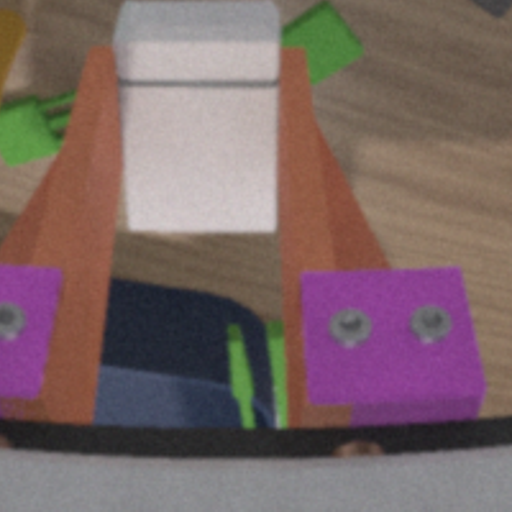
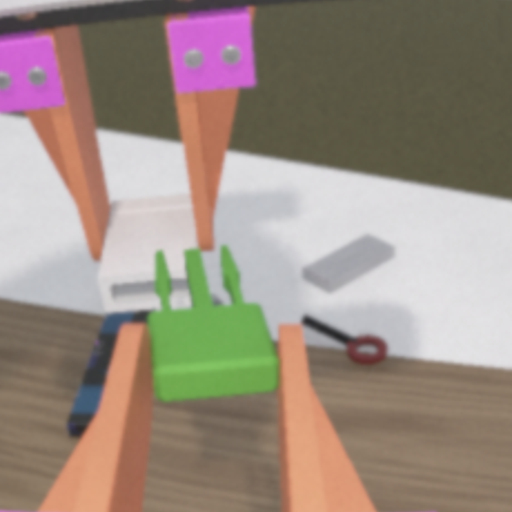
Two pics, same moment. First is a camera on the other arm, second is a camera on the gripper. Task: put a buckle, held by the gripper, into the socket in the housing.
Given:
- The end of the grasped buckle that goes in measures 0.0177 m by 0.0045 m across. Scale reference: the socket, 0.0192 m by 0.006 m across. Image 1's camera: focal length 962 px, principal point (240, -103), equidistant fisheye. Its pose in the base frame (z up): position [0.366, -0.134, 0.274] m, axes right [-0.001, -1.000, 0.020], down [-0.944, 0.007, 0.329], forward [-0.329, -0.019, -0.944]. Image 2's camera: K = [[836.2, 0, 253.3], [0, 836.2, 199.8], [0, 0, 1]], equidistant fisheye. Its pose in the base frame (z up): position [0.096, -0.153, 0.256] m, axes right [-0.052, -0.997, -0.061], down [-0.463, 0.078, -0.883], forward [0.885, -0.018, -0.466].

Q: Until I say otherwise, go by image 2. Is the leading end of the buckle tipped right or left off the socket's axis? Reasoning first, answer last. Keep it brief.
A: Leading end at (192, 256)
30 mm back along its center line: (206, 327)
If it were straight, that would be at (191, 344)
The difference has a component of 14.2 px right
At about 5.29 px/mm, that's 14.2 / 5.29 = 2.7 mm
Its back end leans asin(2.7 / 30) = 5° that way, so its leading end points left
Answer: Left

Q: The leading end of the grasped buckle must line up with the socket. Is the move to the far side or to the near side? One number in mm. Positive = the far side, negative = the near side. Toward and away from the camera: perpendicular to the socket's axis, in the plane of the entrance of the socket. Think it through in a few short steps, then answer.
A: Image 2: leading end at (192, 256), socket at (150, 290)
Image 1: leading end at (277, 327), socket at (202, 210)
Let g be the gap along the axis, d the offset away from image 2's camera, and s the offset to the right in image 2
s ≈ 9.3 mm
In image 2 it looks -8.2 mm out along the axis: 0.59 g + 0.8 d - 0.03 s = -8.2
In image 1 it looks 19.9 mm out along the axis: 0.76 g - 0.64 d - 0.08 s = 19.9
Solving: g = 11.6 mm, d = -18.5 mm
Answer: 18.5

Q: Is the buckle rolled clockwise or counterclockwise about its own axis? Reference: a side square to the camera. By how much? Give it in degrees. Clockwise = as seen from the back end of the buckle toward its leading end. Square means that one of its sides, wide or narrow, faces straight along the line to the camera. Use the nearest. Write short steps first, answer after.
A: Across its leading end, its midline runs from (155, 259) to (228, 253)
Square to the camera, that would run from (156, 263) to (227, 249)
So it's rolled about 8° clockwise
Answer: 8 deg clockwise

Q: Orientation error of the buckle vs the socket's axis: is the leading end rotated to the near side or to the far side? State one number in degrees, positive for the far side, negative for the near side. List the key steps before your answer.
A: Leading end at (192, 256)
30 mm back along its center line: (206, 327)
If it were straight, that would be at (191, 344)
The difference has a component of 16.5 px to the near side
At about 4.08 px/mm, that's 16.5 / 4.08 = 4.0 mm
Its back end leans asin(4.0 / 30) = 8° that way, so its leading end points to the far side
Answer: 8

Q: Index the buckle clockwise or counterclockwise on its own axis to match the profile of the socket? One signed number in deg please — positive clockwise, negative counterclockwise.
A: -5

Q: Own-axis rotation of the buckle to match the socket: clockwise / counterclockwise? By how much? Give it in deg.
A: 5 deg counterclockwise
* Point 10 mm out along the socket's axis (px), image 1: (204, 253)
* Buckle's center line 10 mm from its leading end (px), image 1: (283, 370)
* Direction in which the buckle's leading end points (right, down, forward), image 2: [-0.16, -0.38, 0.91]
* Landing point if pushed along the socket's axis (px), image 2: (192, 228)
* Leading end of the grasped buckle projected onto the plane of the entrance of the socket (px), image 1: (279, 278)

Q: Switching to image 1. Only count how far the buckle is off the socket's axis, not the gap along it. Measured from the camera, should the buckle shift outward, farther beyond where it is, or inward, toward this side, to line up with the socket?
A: Outward
